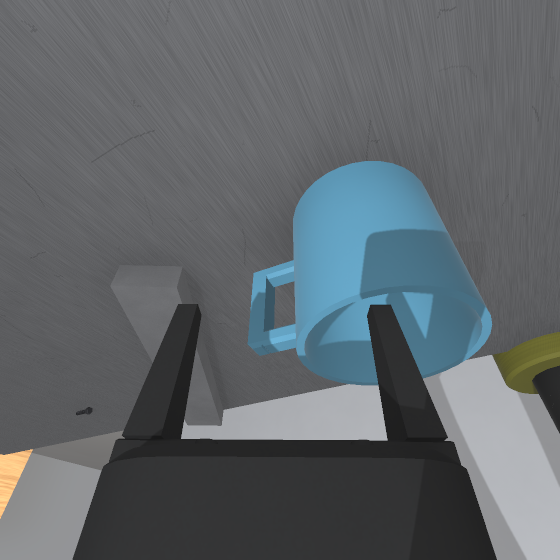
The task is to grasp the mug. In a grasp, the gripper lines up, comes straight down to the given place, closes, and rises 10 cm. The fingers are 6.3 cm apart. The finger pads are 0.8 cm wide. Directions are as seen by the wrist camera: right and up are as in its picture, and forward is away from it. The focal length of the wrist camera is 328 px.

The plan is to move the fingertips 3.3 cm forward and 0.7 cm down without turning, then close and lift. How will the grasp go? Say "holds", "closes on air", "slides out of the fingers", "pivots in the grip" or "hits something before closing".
holds

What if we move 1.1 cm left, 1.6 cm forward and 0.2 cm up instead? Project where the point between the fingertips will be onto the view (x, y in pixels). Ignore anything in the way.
[257, 302]

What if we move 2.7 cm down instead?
[283, 381]

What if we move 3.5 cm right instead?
[377, 309]

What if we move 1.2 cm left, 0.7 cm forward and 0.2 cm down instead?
[253, 312]

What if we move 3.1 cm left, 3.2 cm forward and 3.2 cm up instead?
[217, 235]

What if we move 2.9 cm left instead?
[206, 309]

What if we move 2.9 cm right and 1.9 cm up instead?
[362, 258]

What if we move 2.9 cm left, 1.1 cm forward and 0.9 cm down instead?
[212, 330]
